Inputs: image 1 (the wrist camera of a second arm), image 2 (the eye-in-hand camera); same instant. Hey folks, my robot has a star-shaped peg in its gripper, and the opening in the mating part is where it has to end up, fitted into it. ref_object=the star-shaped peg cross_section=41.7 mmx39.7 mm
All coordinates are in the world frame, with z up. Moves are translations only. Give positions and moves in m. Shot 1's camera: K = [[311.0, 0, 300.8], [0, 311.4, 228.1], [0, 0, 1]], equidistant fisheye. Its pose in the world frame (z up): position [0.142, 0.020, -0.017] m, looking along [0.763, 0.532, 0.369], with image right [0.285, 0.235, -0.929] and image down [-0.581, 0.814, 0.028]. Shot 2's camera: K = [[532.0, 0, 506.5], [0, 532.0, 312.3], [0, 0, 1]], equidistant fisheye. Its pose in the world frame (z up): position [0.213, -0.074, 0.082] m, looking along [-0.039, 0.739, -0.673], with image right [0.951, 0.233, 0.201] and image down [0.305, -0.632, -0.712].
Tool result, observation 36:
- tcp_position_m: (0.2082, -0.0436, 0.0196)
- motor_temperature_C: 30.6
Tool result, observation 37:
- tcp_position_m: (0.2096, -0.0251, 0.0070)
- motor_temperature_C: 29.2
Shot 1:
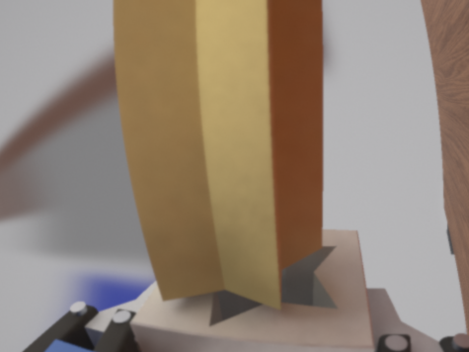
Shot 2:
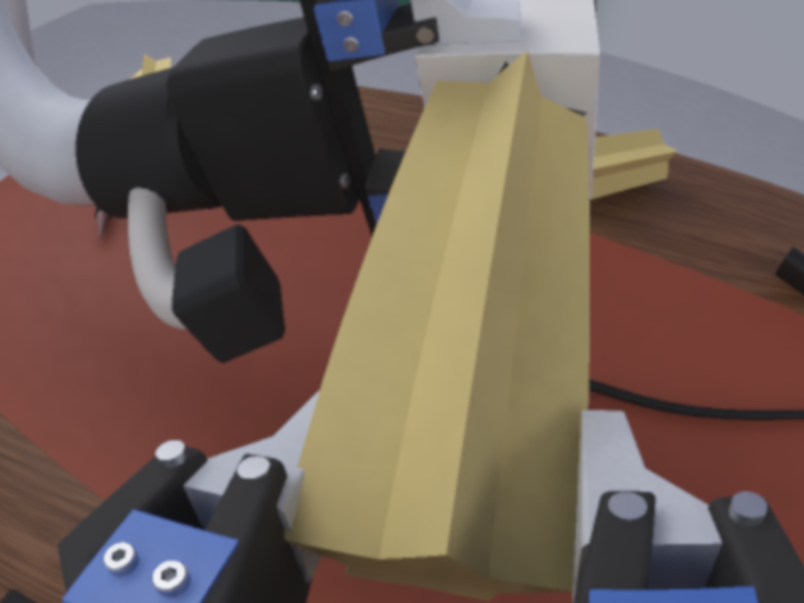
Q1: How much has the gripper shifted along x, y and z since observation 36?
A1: (0.0014, 0.0185, -0.0126)
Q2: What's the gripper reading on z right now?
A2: 0.0070 m
